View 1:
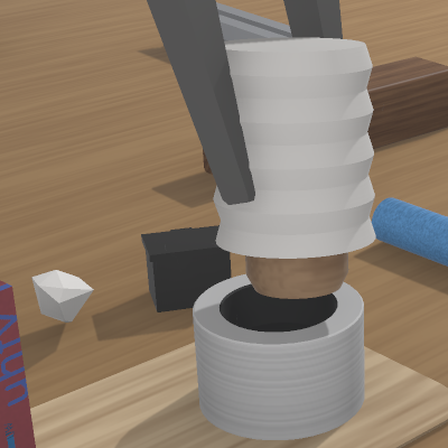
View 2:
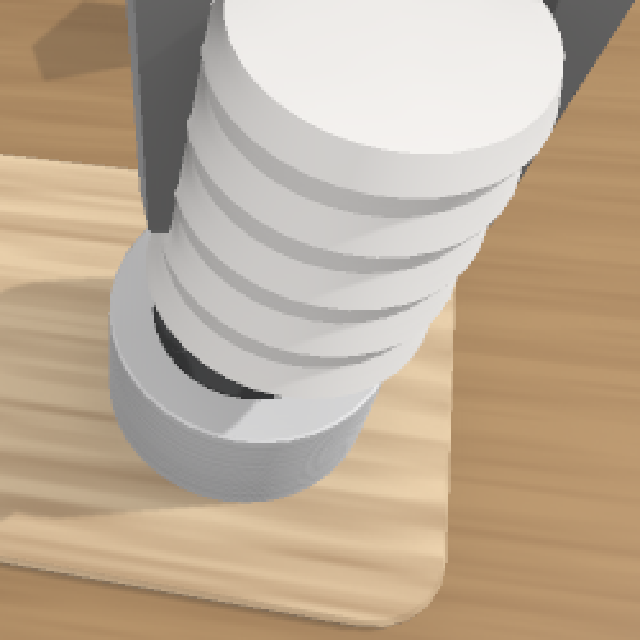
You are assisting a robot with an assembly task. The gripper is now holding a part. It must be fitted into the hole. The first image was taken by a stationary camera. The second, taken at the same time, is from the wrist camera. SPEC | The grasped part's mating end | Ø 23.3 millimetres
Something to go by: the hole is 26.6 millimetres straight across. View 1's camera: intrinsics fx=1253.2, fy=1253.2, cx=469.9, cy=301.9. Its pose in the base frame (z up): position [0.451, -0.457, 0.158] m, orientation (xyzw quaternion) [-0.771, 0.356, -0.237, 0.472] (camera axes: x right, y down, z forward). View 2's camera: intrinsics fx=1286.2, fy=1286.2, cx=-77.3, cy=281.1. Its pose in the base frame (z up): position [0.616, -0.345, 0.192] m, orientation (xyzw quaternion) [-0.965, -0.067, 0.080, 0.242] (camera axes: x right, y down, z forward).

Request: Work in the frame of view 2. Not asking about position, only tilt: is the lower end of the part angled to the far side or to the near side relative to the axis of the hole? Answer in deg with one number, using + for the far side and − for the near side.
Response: -8

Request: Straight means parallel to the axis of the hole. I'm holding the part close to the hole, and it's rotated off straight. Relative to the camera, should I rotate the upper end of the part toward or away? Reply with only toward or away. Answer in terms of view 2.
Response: toward

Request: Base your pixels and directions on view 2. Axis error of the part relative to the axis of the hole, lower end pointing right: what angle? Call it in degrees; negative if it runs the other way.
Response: -5

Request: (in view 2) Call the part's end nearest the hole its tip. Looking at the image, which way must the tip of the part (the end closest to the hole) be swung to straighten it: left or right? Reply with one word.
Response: right

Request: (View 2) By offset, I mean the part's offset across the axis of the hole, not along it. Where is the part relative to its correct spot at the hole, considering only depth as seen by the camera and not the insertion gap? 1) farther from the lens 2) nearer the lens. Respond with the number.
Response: 2

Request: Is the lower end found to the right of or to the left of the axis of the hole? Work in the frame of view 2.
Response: right

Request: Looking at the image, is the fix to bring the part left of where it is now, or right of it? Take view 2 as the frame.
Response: The fix is to bring it left.
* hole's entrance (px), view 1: [278, 304]
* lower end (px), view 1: [298, 286]
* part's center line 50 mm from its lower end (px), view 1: [290, 66]
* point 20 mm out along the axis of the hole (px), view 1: [275, 225]
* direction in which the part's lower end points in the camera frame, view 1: [0.00, 0.96, 0.29]
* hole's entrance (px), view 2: [251, 310]
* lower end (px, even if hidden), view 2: [267, 324]
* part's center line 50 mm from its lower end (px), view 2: [377, 60]
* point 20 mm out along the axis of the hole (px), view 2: [267, 238]
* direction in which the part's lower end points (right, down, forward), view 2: [-0.01, 0.57, 0.82]
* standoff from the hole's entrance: 6 mm
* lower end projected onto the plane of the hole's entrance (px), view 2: [262, 342]
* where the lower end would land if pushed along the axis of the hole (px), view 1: [298, 308]

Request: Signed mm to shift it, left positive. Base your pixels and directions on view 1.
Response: 5 mm

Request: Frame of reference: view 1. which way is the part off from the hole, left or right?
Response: right
